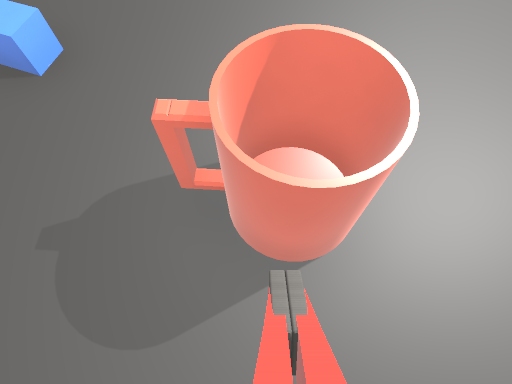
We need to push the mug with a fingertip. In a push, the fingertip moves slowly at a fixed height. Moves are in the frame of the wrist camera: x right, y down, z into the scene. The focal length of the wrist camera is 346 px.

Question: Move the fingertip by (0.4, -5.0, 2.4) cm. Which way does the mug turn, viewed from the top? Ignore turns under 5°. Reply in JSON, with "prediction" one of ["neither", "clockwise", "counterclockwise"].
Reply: {"prediction": "neither"}

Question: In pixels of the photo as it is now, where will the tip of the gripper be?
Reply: (287, 165)

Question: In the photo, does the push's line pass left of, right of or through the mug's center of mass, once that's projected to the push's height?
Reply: Through it

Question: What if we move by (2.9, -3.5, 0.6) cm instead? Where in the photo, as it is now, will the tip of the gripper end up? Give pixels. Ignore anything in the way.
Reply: (353, 199)

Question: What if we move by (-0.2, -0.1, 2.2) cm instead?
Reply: (275, 272)

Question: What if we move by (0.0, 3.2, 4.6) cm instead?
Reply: (277, 324)

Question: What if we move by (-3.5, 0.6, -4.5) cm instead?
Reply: (164, 360)

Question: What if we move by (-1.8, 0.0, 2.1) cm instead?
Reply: (241, 275)

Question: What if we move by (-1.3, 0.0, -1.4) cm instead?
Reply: (249, 300)

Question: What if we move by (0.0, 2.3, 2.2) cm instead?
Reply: (280, 326)
